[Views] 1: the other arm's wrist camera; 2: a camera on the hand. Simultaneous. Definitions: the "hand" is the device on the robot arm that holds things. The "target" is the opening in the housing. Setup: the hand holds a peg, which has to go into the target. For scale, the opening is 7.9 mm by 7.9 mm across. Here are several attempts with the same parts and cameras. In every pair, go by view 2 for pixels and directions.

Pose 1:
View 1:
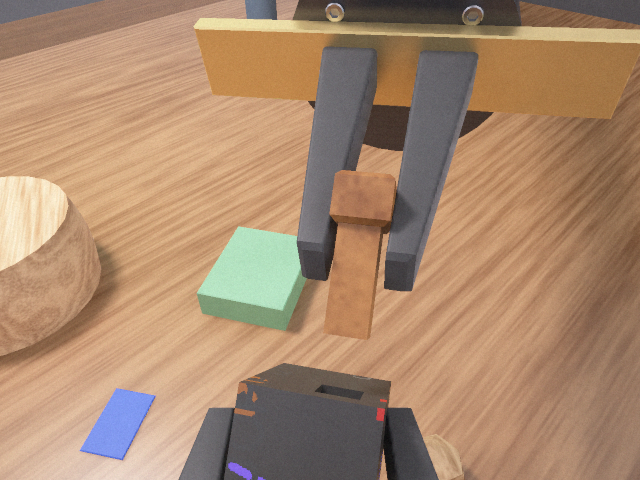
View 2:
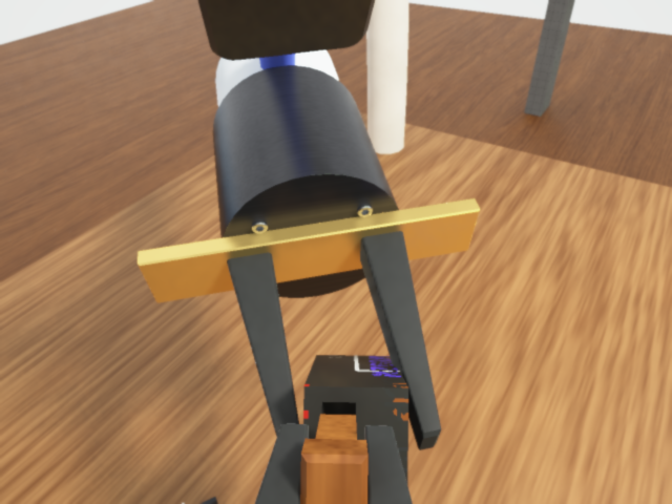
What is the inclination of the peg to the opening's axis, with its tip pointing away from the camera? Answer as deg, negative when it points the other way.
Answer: 0

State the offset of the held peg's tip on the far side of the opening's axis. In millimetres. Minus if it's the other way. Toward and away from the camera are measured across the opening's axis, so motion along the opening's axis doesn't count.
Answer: 0.0

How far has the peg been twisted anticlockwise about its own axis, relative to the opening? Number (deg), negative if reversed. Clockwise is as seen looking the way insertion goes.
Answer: 0

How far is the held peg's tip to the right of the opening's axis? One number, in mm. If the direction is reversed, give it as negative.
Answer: 0.0

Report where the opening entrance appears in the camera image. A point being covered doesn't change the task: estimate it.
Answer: [338, 419]

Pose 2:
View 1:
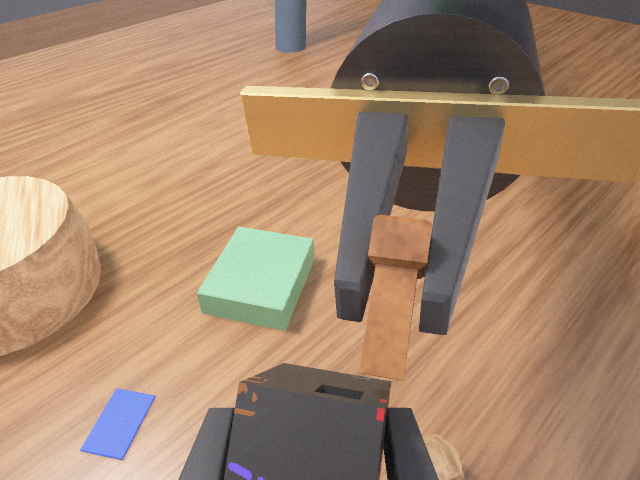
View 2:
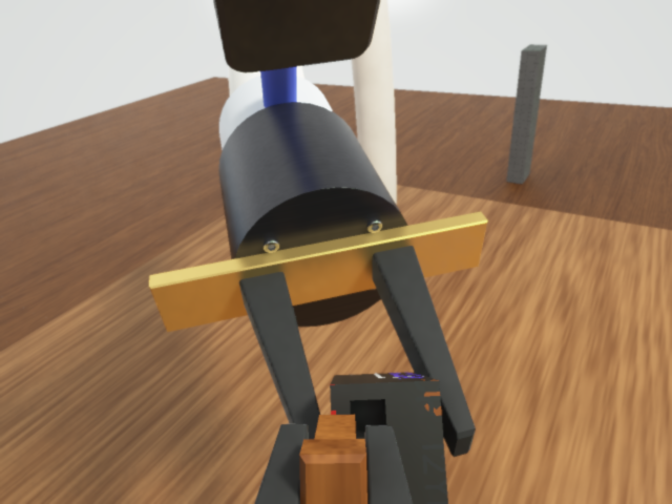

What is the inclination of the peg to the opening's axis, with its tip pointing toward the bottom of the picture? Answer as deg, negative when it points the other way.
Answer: -9

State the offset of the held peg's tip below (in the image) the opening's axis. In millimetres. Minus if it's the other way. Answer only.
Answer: 2.5

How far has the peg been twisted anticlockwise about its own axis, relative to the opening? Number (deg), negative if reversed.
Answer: -1

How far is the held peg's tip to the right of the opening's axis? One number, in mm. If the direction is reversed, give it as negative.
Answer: -6.8

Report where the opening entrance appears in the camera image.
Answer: [368, 418]

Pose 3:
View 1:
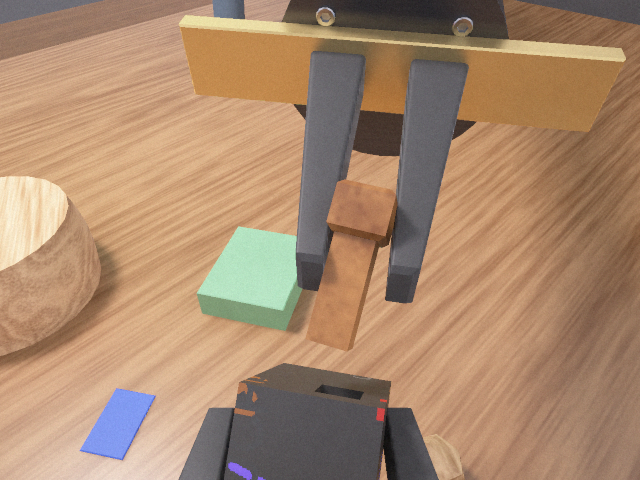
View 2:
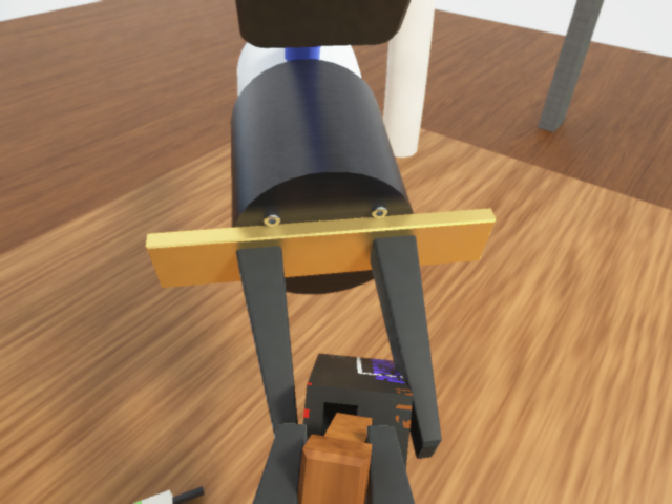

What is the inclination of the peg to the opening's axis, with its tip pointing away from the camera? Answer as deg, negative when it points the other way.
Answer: 0

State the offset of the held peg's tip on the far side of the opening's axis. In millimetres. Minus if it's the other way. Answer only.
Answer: 0.2

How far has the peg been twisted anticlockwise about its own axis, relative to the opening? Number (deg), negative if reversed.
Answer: -1

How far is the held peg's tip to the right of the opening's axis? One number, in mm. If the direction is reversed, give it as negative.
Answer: 3.0

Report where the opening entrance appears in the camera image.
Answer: [339, 421]

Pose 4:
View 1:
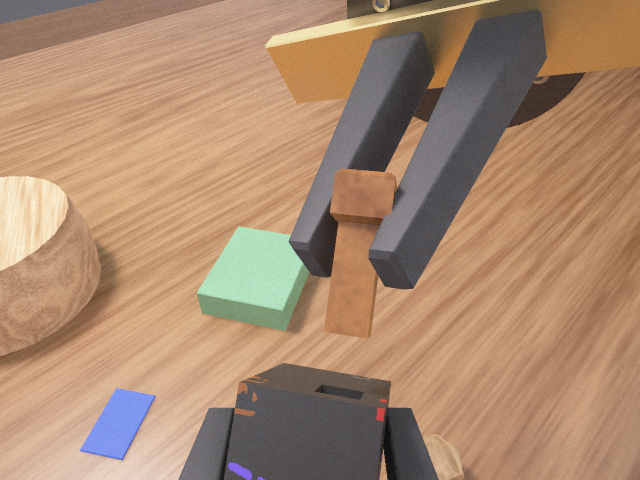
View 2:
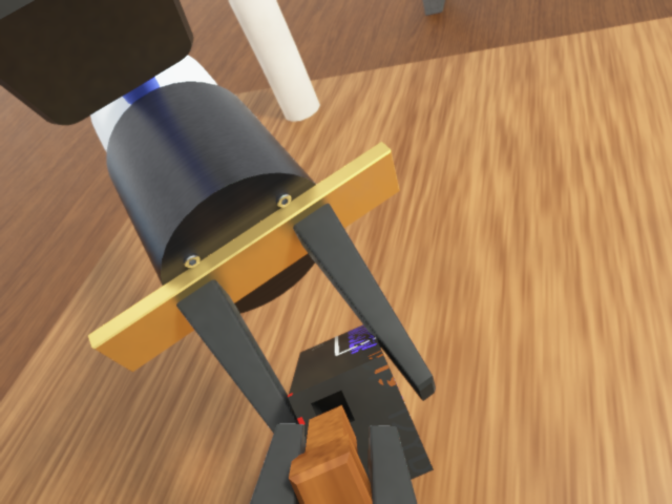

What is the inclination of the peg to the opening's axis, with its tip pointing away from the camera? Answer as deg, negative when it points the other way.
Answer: 0

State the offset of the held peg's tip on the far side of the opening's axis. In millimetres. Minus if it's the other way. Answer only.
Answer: 0.0

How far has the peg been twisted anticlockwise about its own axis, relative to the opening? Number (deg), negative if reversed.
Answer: 0

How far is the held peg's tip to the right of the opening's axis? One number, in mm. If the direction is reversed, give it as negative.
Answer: -0.1

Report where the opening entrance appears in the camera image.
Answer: [332, 412]
